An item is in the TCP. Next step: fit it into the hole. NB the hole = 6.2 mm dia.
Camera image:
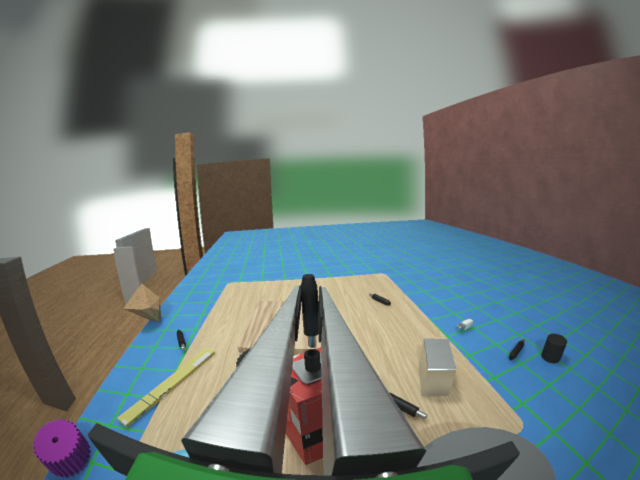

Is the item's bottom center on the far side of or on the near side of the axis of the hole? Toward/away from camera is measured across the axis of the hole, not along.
Far side
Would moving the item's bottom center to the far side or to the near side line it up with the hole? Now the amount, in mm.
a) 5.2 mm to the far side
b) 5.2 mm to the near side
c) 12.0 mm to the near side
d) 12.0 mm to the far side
b
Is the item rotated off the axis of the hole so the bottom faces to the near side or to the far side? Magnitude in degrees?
0°
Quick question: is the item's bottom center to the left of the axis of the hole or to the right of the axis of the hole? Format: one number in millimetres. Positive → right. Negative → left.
0.5
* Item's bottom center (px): (312,346)
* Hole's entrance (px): (312,353)
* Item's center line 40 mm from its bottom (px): (309,290)
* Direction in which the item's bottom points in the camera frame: [0.04, 0.98, 0.21]
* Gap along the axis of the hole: 1.8 mm
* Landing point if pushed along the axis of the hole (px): (312,348)
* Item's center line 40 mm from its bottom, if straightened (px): (309,290)
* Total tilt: 0°
